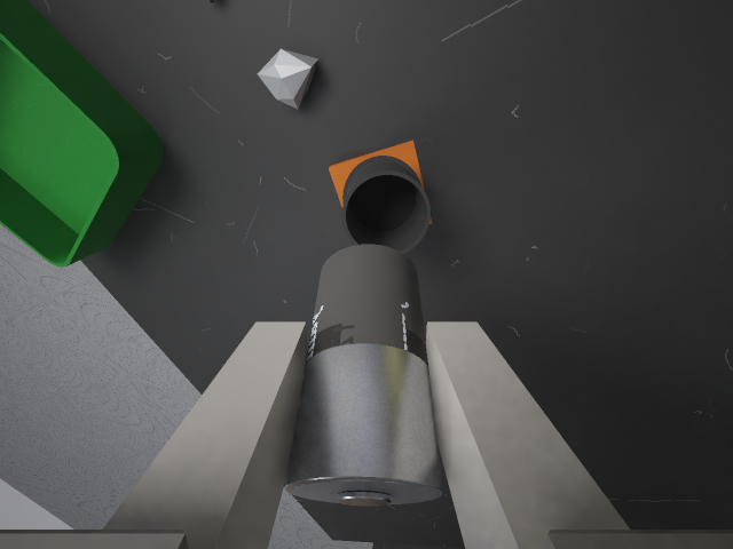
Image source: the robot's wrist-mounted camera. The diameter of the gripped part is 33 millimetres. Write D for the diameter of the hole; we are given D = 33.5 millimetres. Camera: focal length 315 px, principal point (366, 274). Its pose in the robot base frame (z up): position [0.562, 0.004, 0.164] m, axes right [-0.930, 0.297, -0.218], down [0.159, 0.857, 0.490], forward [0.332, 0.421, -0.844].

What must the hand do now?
Tilt the gripped part's rear end 4° to the right and 21° toward the viewer, pivoting on its tip. Move the gripped part 8.6 mm to the right and 12.3 mm toward the viewer. Then slide it straight in.
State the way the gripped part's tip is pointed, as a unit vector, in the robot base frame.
[0.09, -0.34, -0.94]
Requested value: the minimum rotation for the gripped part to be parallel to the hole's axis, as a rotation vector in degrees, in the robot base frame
[19, -8, 5]
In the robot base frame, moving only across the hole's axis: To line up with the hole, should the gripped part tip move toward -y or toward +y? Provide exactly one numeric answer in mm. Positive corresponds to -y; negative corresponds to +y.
10.4
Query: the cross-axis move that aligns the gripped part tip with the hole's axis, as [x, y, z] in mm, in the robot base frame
[-10.6, -10.4, -2.5]
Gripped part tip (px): (369, 279)
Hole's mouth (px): (386, 216)
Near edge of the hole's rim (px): (382, 175)
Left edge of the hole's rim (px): (346, 221)
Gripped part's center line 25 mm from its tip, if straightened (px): (369, 321)
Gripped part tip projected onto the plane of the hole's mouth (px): (368, 246)
